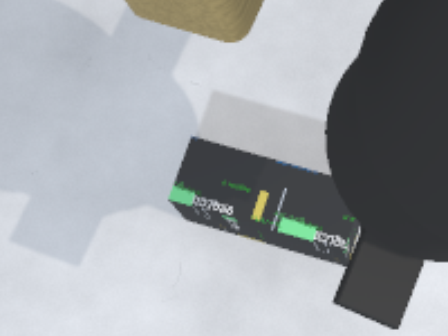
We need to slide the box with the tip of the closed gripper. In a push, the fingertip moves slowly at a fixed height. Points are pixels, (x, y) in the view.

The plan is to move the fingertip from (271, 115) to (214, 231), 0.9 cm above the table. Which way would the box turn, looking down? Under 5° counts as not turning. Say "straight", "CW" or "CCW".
CCW
